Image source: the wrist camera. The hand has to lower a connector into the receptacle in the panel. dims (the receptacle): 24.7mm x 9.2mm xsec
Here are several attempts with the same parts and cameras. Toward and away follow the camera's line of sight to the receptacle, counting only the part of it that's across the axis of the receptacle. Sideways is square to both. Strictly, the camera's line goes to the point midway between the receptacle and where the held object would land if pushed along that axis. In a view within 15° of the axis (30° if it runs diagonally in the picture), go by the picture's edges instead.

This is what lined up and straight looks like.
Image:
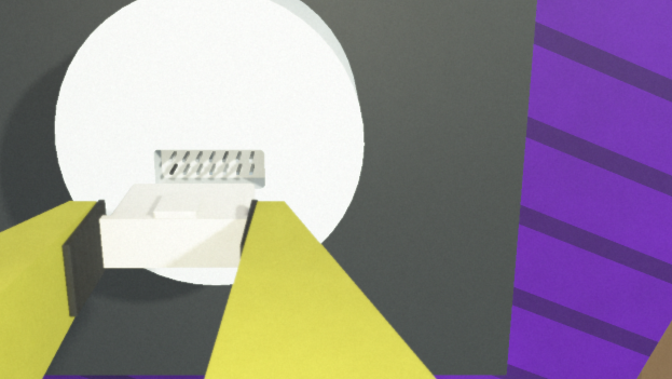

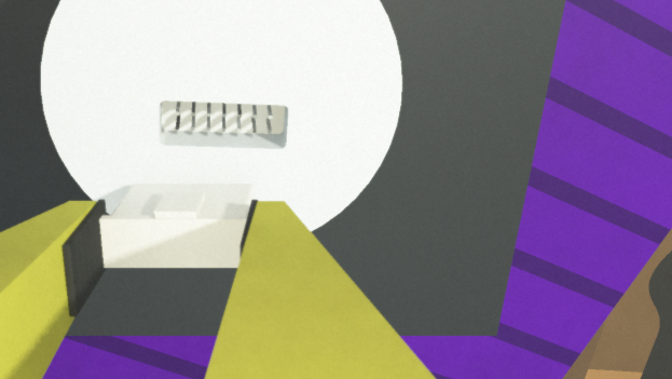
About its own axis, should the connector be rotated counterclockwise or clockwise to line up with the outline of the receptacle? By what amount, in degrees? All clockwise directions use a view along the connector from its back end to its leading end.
4° clockwise
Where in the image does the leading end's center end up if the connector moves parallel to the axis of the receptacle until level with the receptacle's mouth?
[194, 195]

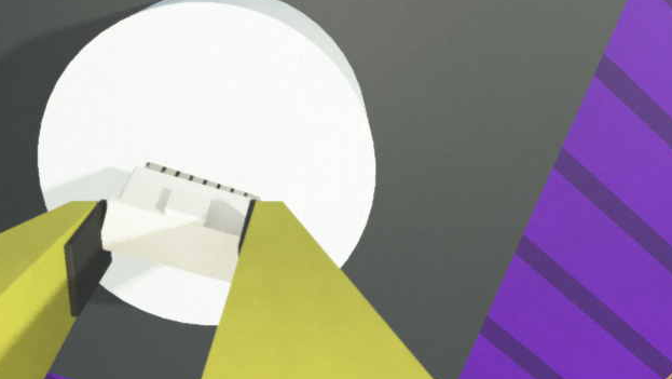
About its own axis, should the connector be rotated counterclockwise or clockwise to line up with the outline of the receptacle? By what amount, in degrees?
0°
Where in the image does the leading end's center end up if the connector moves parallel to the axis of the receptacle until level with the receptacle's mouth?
[194, 190]

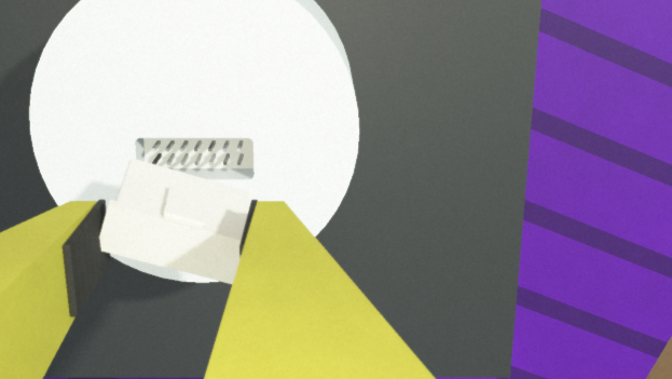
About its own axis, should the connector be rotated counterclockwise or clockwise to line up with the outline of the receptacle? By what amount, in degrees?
19° counterclockwise
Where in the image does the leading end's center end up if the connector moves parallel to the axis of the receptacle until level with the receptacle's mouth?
[195, 173]

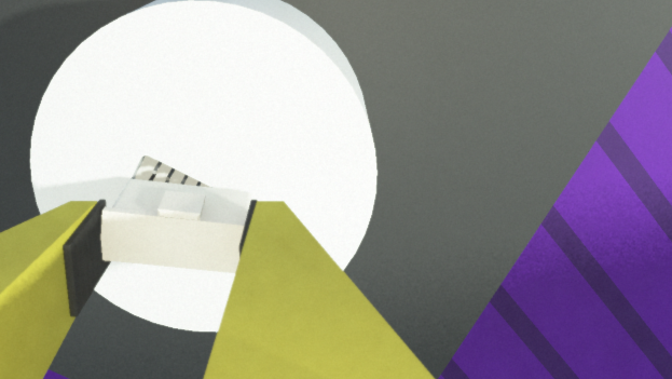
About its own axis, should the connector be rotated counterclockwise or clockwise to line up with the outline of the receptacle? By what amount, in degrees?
21° clockwise
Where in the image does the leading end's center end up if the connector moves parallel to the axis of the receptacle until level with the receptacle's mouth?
[190, 201]

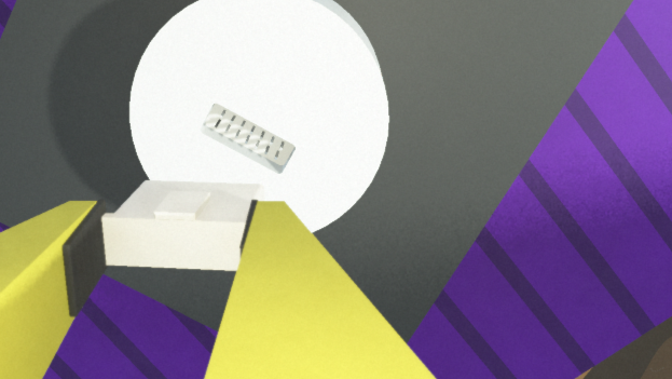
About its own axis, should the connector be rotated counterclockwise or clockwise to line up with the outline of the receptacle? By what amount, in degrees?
29° clockwise
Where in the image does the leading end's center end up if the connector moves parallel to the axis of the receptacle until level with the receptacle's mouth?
[240, 132]

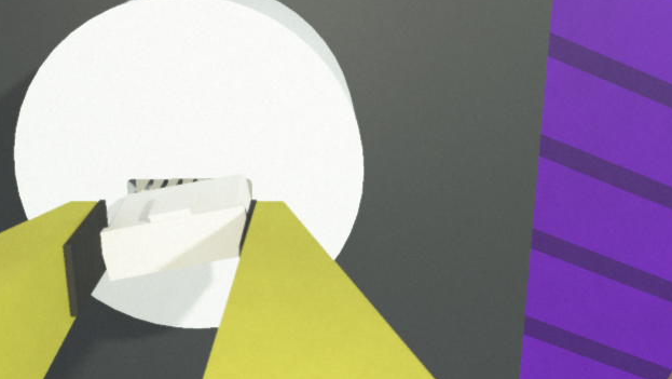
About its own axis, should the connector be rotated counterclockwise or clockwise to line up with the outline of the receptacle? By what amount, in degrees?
10° clockwise
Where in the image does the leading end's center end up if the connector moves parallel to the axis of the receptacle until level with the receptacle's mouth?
[190, 200]

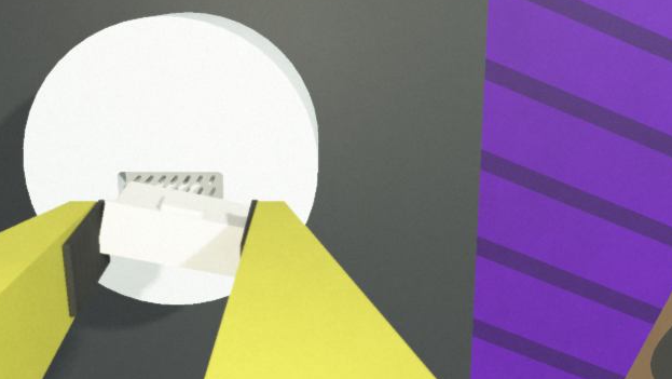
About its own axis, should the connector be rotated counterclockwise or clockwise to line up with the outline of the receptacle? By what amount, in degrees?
13° counterclockwise
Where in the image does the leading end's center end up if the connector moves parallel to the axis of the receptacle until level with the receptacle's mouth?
[207, 178]
